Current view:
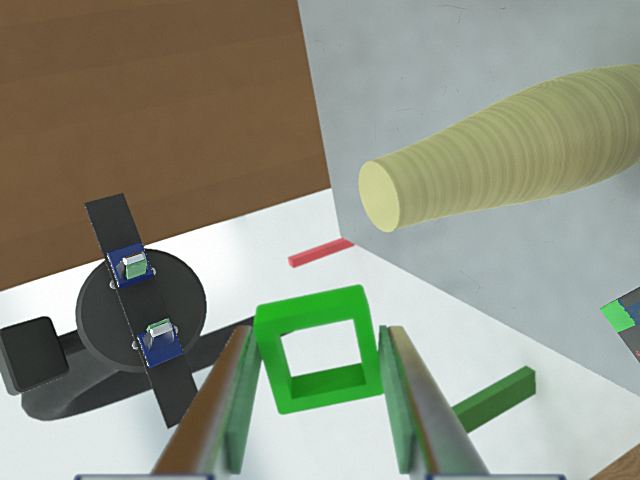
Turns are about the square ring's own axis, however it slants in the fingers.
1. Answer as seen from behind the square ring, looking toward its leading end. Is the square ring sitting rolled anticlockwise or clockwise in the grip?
anticlockwise
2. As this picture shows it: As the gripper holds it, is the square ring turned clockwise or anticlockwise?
anticlockwise
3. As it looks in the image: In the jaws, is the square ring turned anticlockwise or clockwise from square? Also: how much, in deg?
11° anticlockwise
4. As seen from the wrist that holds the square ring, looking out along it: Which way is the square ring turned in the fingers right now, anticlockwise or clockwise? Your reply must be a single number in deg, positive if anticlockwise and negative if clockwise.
11
